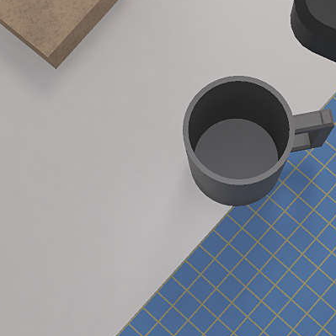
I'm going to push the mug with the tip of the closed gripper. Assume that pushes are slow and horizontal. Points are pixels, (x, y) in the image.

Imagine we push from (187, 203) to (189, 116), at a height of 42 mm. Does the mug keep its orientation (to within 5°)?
No
